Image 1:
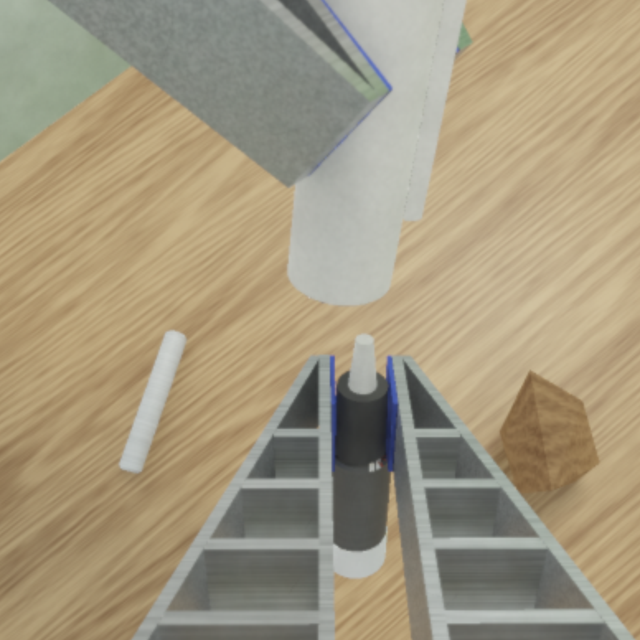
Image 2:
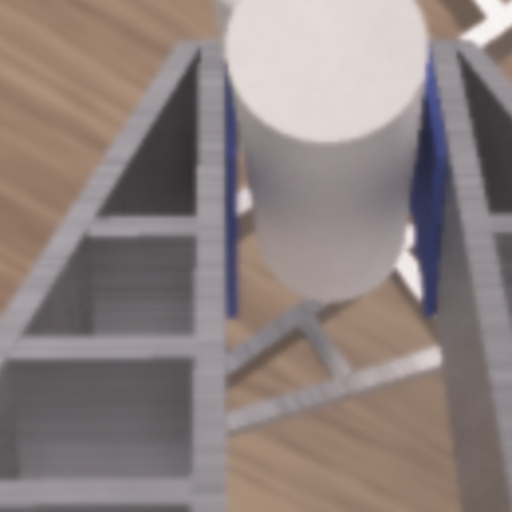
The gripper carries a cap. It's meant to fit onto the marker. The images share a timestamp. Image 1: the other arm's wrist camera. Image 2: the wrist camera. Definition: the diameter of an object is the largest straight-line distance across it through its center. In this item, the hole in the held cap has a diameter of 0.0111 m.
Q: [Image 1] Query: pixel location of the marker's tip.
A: [364, 339]
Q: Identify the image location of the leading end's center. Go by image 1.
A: [339, 277]
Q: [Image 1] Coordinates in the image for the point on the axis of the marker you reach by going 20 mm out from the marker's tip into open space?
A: [369, 238]
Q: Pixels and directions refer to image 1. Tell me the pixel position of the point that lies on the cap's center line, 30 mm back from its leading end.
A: [370, 52]
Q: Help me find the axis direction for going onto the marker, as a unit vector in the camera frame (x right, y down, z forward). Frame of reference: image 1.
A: [-0.02, 0.79, 0.62]
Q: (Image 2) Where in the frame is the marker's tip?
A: [145, 331]
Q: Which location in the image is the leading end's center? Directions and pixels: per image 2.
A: [331, 228]
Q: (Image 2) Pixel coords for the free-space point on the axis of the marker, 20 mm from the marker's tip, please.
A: [135, 302]
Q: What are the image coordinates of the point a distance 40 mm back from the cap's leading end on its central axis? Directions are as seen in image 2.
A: [327, 83]
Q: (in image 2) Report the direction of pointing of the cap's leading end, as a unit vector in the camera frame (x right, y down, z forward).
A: [0.03, 0.36, 0.93]
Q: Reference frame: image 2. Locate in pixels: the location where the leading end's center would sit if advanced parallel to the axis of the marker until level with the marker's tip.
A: [319, 272]
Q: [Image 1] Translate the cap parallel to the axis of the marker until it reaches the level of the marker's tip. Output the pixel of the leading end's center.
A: [336, 412]
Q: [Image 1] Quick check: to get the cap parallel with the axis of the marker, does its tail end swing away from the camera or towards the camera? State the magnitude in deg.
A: 0°
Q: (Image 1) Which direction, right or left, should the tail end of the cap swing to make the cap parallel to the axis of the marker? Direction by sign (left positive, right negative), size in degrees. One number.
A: +6
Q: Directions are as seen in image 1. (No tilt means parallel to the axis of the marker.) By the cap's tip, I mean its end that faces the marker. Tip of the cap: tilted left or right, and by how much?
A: Left by 6°
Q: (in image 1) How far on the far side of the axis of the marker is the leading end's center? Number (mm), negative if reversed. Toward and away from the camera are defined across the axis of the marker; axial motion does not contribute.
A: -18.9
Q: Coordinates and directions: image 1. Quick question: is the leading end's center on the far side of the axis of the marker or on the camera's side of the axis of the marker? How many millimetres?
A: Camera's side, 18.9 mm
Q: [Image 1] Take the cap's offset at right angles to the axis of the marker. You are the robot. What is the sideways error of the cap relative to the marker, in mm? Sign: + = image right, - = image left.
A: -4.2 mm
